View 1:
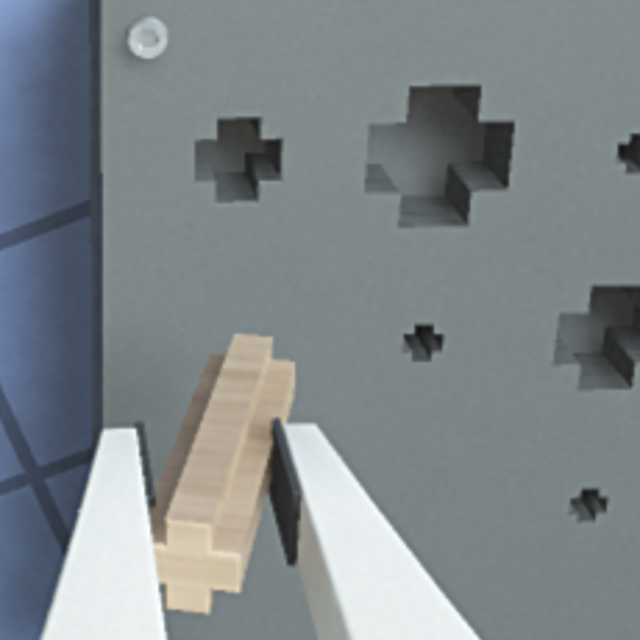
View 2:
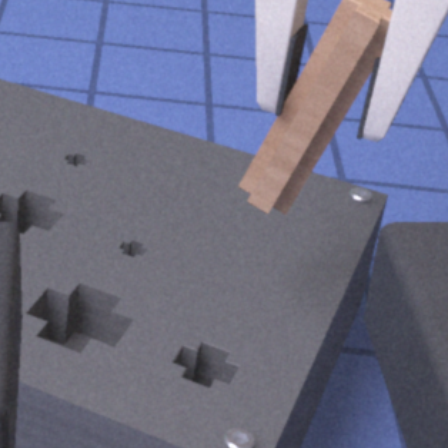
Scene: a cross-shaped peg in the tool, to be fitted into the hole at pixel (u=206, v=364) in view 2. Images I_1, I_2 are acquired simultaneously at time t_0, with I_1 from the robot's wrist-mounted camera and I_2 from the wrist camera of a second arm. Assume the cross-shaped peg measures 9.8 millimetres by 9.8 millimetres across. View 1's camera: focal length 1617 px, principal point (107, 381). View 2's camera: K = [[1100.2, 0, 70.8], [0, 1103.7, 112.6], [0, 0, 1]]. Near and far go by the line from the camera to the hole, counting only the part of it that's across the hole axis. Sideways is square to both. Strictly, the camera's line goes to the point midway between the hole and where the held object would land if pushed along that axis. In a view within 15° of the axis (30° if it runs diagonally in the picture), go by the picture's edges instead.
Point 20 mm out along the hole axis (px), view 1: (260, 213)
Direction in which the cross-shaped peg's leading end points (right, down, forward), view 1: [0.22, -0.44, 0.87]
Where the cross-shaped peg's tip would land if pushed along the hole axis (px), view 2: (242, 316)
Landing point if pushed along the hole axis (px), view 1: (222, 284)

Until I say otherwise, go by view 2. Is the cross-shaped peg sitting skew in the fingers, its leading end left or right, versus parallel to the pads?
Left
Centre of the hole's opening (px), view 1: (237, 161)
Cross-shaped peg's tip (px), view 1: (252, 373)
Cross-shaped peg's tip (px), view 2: (264, 196)

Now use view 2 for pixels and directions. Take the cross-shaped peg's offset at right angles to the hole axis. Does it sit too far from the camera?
Yes.

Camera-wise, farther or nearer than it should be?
Farther
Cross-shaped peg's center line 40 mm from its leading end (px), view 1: (190, 559)
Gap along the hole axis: 27.6 mm
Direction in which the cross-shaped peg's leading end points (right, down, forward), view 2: [-0.33, 0.77, 0.54]

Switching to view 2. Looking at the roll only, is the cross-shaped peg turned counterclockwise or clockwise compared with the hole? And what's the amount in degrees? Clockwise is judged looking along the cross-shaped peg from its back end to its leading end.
0°
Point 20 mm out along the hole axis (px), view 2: (221, 275)

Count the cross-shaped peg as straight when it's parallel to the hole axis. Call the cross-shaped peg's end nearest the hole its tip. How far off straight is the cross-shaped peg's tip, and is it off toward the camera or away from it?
2°, away from the camera

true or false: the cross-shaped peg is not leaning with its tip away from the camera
false

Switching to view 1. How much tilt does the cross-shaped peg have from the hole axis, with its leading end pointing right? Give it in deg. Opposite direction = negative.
16

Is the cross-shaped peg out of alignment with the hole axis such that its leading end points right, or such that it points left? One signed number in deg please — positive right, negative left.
16
